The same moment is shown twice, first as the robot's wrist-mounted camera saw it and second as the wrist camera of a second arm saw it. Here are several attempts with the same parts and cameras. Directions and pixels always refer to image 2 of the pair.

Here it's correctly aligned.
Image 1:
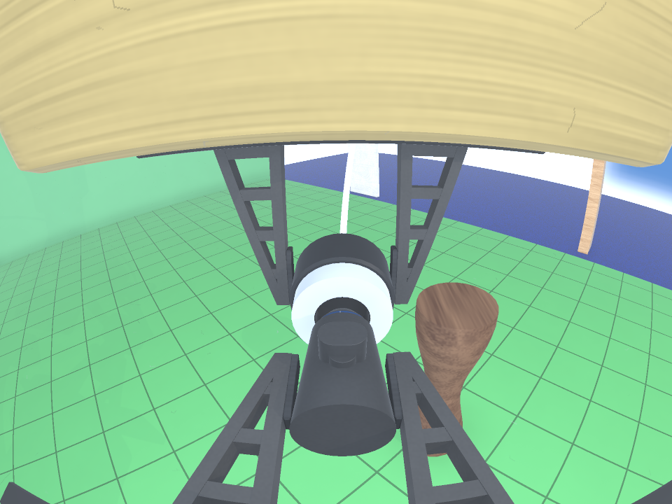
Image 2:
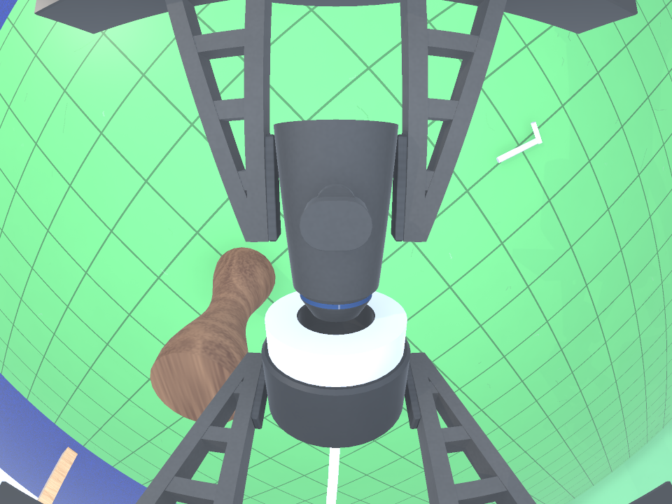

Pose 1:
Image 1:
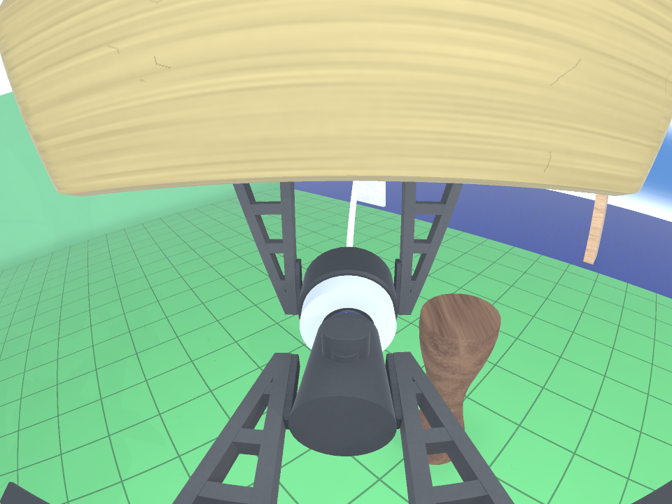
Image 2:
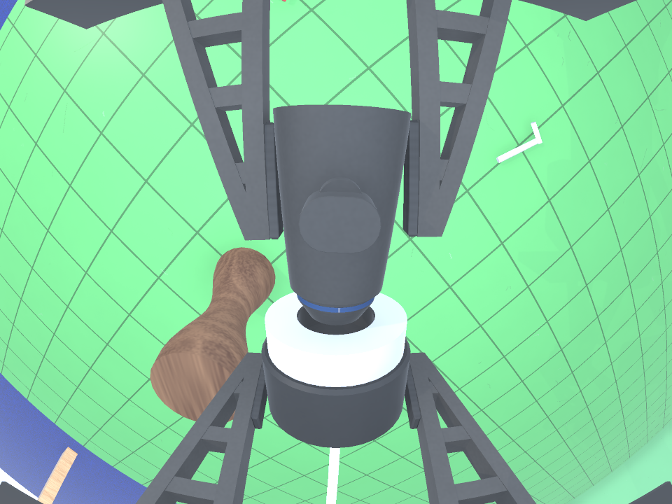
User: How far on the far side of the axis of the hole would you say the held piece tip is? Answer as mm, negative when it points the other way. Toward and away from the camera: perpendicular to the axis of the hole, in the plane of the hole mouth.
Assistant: -4
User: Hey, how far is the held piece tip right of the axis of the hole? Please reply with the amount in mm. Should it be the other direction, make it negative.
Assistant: 0
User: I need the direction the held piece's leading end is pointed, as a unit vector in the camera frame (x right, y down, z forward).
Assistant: [-0.03, 0.94, 0.35]

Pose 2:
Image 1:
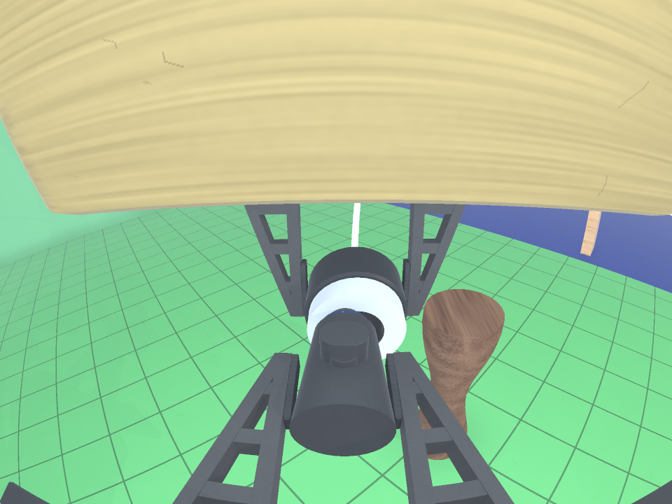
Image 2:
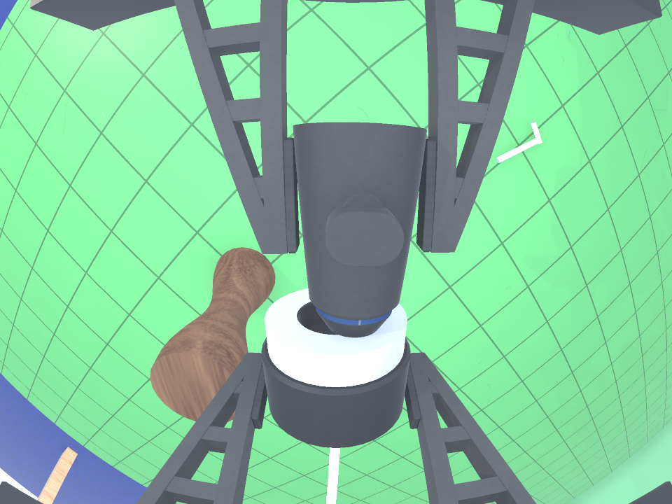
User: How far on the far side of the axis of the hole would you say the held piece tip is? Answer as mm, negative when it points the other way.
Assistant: -4
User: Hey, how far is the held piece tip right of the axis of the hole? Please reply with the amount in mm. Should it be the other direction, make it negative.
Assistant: 4
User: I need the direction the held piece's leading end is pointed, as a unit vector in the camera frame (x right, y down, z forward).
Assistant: [-0.02, 0.95, 0.31]

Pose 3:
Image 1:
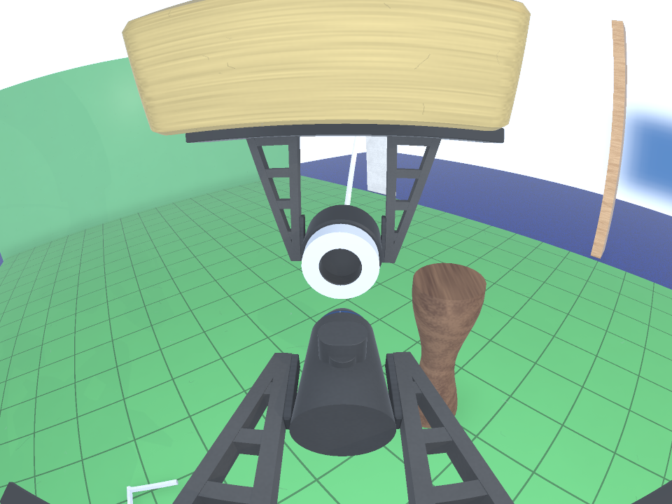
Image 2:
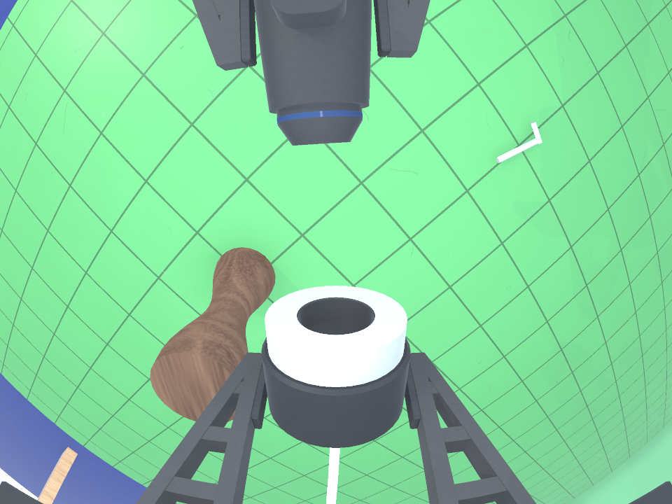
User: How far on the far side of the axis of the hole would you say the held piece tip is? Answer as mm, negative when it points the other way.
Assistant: -3
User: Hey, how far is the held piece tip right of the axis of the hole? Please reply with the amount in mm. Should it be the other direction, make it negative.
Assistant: -3
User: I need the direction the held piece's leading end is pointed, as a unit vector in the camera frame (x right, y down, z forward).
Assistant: [0.06, 0.95, 0.31]
